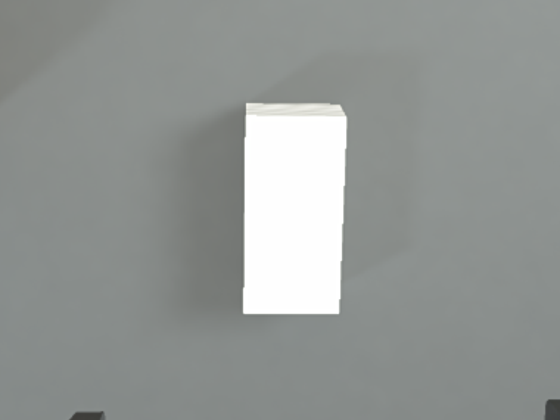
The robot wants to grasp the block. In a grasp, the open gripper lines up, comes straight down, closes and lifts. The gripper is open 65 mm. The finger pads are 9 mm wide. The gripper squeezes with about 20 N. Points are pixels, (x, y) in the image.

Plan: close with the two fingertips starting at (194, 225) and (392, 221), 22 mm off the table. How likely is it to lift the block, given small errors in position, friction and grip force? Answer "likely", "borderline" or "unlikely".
borderline
